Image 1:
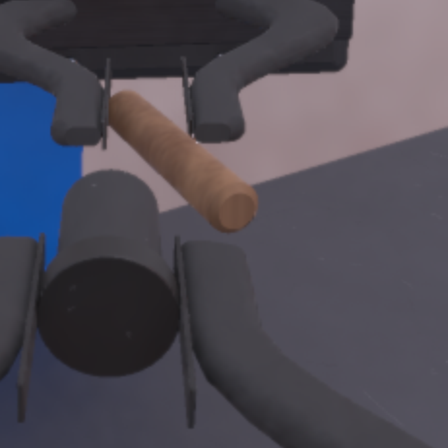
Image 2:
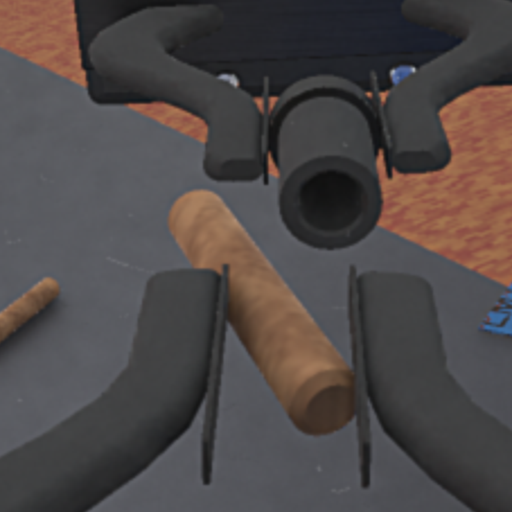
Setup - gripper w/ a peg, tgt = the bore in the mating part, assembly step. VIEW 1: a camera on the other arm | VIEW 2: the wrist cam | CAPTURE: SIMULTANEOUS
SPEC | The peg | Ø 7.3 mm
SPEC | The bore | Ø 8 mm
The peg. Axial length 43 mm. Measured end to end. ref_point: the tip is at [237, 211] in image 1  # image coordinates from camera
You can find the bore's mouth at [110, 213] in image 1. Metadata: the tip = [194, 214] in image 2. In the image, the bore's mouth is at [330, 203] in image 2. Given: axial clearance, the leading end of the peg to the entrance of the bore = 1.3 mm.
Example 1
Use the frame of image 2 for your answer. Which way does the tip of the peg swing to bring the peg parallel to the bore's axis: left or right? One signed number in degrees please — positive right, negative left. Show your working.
Tip at [194, 214]
30 mm back along its center line: [281, 338]
If it were straight, that would be at [176, 343]
The difference has a component of 104.6 px right
At about 10.05 px/mm, that's 104.6 / 10.05 = 10.4 mm
Its rear end leans asin(10.4 / 30) = 20° that way, so its tip points left
Answer: 20
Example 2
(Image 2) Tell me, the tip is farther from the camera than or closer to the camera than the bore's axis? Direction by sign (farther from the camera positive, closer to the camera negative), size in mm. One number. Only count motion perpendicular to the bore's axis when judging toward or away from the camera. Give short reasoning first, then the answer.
Image 2: tip at [194, 214], bore at [330, 203]
Image 1: tip at [237, 211], bore at [110, 213]
Let g be the gap along the axis, d the offset away from image 2's camera, and s the offset to the right in image 2
s ≈ -16.5 mm
In image 2 it looks -0.4 mm out along the axis: 0.42 g + 0.9 d + 0.12 s = -0.4
In image 1 it looks 0.6 mm out along the axis: 0.45 g - 0.89 d - 0.07 s = 0.6
Solving: g = 1.2 mm, d = 1.2 mm
Answer: 1.2
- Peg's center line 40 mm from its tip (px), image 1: [128, 114]
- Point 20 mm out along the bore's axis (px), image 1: [111, 152]
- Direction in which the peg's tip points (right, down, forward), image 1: [0.30, 0.37, -0.88]
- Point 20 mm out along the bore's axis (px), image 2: [338, 282]
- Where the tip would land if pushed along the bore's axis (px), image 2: [195, 209]
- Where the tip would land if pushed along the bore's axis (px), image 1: [238, 215]
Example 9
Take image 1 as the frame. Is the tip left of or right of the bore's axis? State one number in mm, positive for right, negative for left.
16.4
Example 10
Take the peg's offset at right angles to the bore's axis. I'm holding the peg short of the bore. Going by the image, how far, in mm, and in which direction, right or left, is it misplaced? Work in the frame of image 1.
16.4 mm, right
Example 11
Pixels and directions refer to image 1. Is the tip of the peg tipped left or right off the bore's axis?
Right
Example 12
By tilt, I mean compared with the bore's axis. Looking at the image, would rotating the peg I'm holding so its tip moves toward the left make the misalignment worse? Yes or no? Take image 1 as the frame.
No
